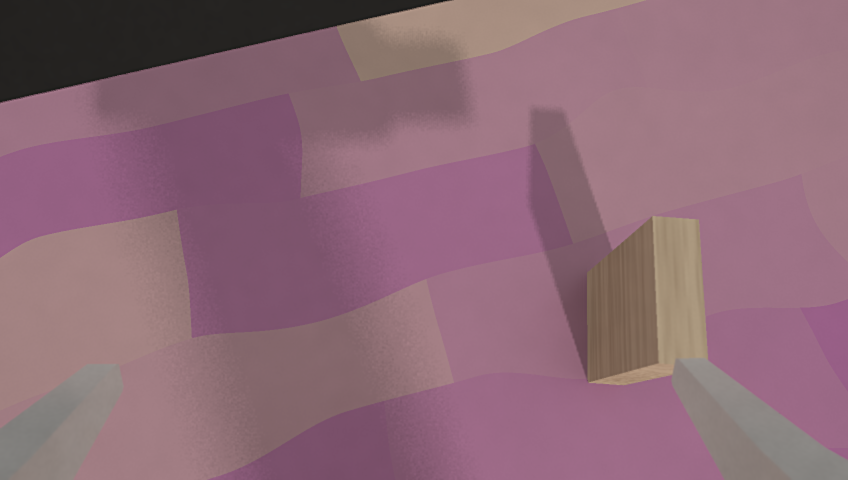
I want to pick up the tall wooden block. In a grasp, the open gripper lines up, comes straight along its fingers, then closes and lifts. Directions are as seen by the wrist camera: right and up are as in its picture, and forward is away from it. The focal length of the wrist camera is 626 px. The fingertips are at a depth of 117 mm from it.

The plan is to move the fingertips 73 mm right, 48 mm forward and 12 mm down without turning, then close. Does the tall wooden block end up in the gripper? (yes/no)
no
